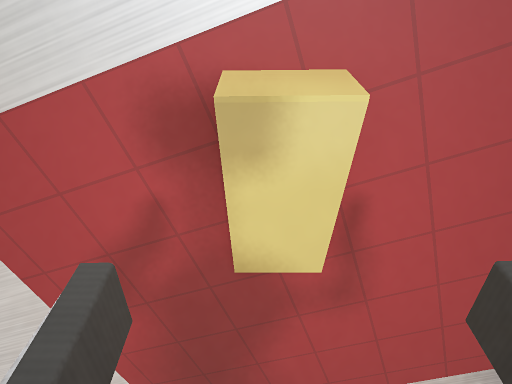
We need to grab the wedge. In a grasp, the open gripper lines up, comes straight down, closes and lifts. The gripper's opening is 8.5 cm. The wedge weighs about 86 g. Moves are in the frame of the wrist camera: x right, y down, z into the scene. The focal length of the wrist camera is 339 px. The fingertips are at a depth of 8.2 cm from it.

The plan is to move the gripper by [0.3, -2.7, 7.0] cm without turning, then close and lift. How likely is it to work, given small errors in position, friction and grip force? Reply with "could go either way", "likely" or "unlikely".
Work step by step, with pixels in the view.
Open fingertips: [191, 185] and [382, 184]
Their height above the table: 0.8 cm
Way in: clear.
The fingers overlap it by 1.5 cm from their tips.
Width at the pads: 4.7 cm
Once gripped, the pads press on it head-on.
Weight: about 86 g
Center of mass: [283, 171], 0.9 cm horizontally from the middle of where it's gripped
The pads can hold that.
Answer: likely

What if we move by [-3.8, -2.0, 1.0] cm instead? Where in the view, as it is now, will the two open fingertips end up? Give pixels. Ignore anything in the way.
[1, 210] and [313, 208]

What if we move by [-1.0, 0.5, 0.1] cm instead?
[84, 313] and [431, 311]
